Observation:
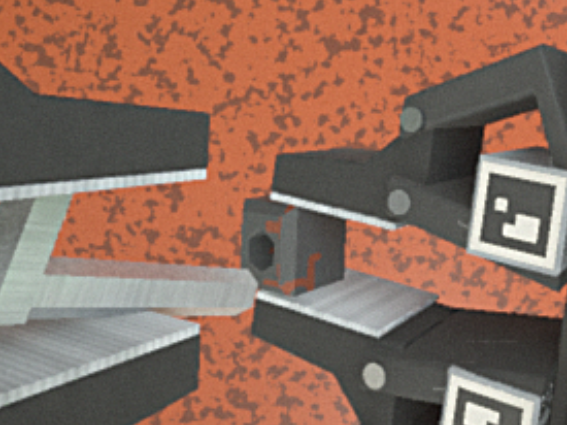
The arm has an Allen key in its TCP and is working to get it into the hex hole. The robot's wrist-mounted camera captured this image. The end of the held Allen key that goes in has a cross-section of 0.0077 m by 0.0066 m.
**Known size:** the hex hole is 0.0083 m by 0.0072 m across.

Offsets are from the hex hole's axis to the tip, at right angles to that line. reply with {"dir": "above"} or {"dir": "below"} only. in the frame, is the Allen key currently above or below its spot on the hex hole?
{"dir": "below"}

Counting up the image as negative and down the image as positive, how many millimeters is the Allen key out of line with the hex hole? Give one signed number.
+6.5 mm

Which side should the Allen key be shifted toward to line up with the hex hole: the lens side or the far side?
the far side

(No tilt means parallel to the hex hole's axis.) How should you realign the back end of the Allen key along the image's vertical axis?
Tilt it down

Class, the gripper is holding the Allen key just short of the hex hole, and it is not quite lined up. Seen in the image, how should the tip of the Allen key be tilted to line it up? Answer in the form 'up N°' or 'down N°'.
up 15°

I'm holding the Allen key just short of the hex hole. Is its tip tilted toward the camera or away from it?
Away from the camera.

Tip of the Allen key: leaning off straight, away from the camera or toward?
Away
